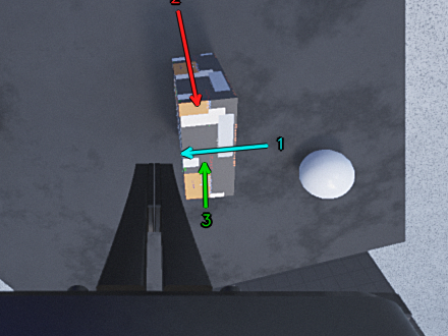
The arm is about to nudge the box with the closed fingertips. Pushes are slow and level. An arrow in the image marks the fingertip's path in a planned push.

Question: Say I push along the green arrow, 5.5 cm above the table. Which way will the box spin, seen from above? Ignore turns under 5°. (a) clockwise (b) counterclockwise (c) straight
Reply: c
